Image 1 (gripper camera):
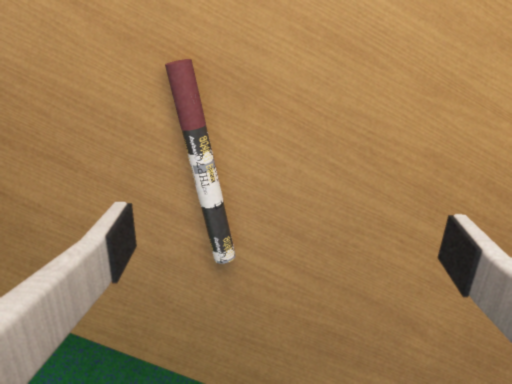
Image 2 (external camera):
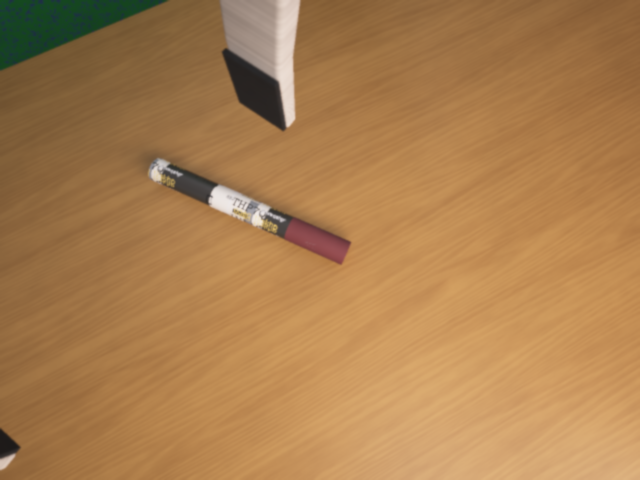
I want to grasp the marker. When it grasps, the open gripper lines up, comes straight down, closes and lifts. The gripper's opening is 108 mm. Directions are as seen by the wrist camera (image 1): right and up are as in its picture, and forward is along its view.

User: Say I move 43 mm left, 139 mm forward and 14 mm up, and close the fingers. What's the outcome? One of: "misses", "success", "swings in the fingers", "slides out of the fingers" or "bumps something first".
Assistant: success

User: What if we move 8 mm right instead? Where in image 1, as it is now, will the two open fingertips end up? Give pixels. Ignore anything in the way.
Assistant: (156, 224) and (464, 236)

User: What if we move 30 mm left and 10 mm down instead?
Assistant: (49, 252) and (355, 264)

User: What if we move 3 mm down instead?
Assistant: (134, 233) and (442, 245)

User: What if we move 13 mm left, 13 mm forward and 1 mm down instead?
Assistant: (111, 224) and (392, 235)

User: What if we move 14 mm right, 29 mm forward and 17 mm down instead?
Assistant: (187, 260) and (444, 270)
